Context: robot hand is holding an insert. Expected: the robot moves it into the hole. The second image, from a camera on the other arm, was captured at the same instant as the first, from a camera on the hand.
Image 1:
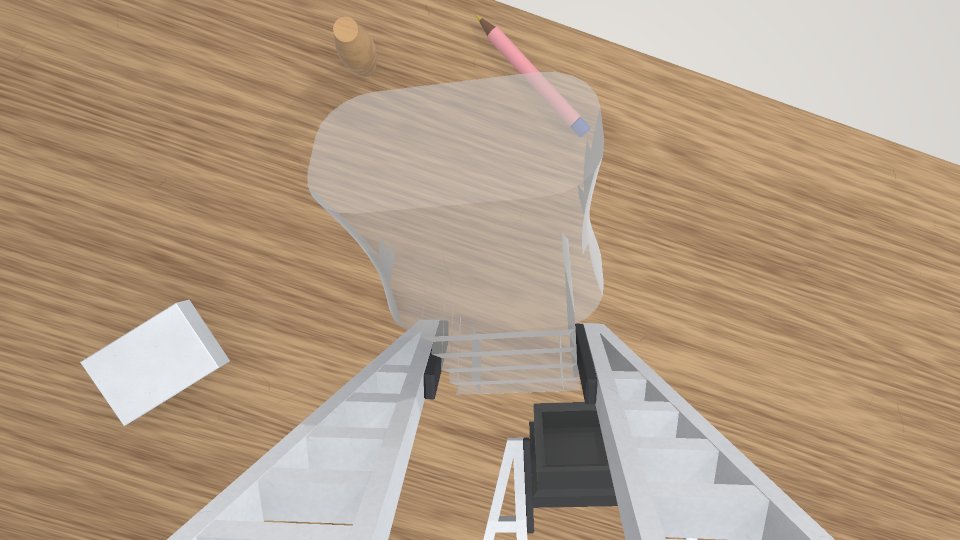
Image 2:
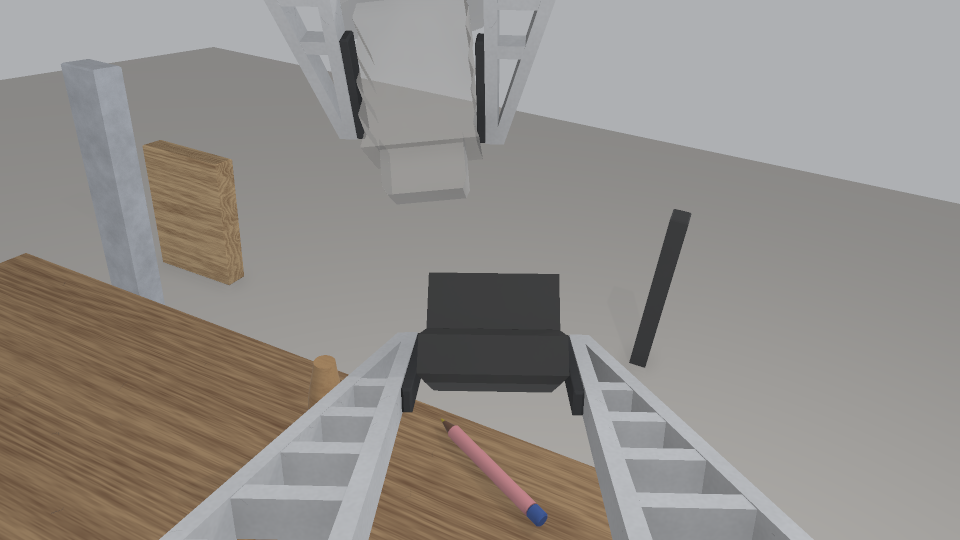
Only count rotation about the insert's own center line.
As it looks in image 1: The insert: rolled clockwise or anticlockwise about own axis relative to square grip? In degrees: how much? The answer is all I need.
Anticlockwise, 1°

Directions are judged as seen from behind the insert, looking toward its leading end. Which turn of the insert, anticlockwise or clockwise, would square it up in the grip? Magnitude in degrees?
Clockwise, 1°

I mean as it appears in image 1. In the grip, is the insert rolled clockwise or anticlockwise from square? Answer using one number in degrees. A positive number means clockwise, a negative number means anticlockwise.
-1
